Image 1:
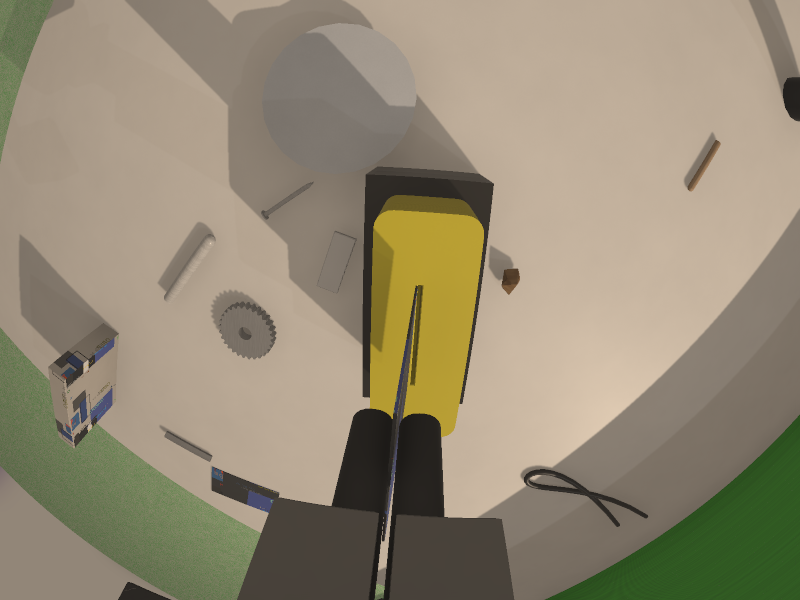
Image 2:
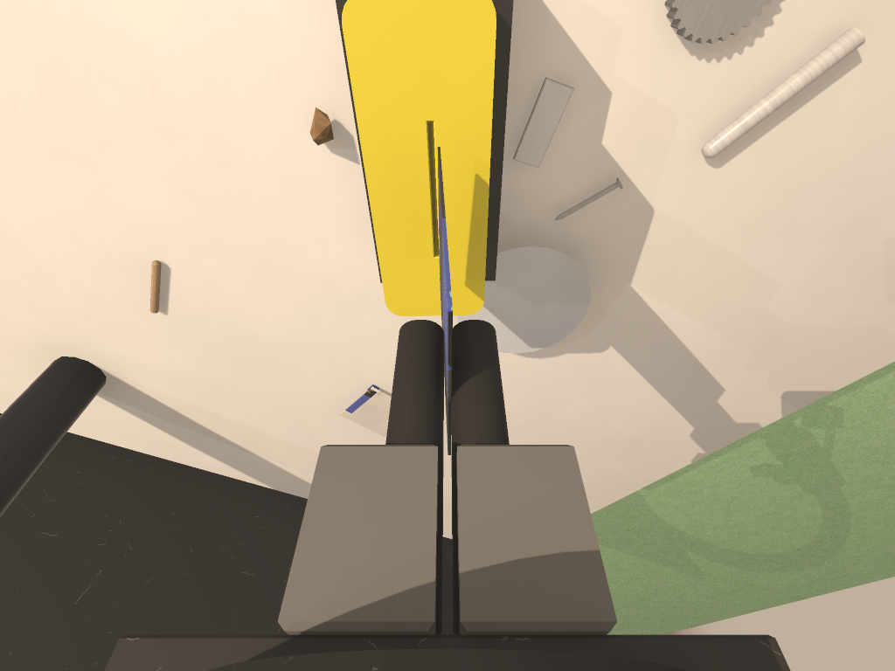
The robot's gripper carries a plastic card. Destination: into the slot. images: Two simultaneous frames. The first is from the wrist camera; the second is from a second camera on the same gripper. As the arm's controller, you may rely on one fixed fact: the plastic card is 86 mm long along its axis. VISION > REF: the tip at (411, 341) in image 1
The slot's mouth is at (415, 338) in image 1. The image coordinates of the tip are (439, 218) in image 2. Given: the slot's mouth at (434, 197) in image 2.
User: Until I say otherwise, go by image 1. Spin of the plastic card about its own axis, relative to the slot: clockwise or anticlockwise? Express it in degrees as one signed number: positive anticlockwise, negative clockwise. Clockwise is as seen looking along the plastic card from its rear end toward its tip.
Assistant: -1
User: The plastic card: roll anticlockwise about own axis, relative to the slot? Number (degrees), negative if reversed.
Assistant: -1
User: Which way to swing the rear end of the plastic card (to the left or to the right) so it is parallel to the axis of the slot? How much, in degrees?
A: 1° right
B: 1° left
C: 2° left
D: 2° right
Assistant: D
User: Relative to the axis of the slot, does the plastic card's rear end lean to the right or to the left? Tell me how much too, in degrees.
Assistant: 2° left
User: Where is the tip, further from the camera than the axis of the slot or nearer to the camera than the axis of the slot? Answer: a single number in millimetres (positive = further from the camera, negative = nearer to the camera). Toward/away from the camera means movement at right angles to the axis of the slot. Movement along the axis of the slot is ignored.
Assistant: -4.3
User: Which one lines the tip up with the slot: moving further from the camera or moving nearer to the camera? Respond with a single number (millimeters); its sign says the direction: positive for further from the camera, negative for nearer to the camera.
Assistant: 4.3
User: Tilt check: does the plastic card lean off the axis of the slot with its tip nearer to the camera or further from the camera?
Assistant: further
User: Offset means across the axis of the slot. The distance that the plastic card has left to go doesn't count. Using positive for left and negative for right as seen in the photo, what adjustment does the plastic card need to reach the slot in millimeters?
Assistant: -2.2 mm
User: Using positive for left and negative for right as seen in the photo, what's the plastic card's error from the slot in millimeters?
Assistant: +2.2 mm
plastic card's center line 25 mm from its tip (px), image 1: (406, 371)
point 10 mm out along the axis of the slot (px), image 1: (415, 349)
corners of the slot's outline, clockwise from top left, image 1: (417, 285), (422, 286), (414, 384), (410, 384)
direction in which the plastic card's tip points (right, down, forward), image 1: [0.09, -0.37, 0.93]
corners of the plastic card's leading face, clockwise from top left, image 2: (437, 150), (440, 150), (441, 273), (439, 273)
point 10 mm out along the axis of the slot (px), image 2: (433, 208)
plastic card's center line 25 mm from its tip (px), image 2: (441, 254)
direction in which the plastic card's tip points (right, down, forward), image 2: [-0.04, -0.70, 0.72]
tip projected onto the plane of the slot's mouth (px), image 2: (440, 207)
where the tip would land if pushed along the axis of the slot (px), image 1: (411, 330)
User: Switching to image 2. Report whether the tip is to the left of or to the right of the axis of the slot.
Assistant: right
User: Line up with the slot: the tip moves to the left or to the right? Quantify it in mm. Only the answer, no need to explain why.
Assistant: 2.7 mm left
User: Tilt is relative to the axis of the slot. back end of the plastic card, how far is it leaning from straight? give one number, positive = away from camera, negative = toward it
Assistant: +2°
